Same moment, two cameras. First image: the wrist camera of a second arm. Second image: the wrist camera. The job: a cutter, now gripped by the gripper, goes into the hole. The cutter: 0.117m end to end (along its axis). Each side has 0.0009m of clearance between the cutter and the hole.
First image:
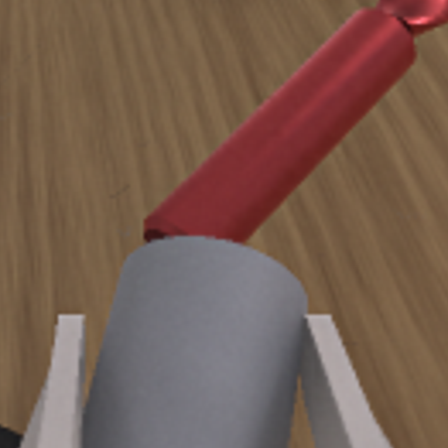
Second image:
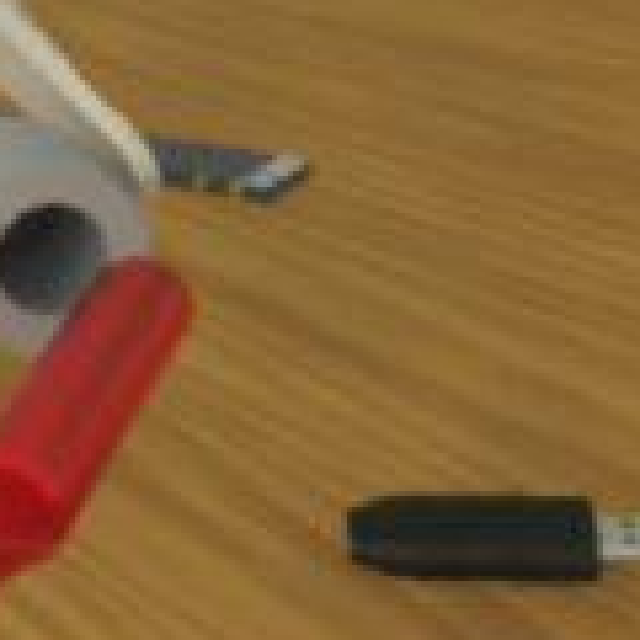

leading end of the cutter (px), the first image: (170,255)
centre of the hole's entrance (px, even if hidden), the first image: (213,293)
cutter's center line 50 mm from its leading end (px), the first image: (376,46)
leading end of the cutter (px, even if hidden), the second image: (143,301)
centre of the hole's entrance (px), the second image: (50,259)
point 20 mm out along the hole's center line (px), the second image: (87,301)
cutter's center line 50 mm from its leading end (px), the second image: (13,499)
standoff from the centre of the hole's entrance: 8.9 mm
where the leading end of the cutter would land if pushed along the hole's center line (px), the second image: (125,282)
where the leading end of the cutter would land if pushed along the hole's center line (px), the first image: (157,310)
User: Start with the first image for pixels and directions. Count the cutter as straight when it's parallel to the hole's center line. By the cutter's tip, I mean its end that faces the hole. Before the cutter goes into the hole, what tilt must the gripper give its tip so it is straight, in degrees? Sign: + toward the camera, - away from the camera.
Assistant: +6°
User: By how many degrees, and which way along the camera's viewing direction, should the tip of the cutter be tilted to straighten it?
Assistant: 6° toward the camera
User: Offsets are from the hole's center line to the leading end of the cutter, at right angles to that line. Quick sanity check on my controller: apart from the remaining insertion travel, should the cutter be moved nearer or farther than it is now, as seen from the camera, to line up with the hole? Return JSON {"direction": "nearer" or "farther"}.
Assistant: {"direction": "nearer"}
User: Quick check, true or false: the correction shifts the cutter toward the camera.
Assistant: True
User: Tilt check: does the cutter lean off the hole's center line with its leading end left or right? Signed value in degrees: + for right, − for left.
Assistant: -29
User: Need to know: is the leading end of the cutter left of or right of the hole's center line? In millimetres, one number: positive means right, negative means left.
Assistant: -6.5
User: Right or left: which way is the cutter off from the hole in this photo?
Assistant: It's off to the left.
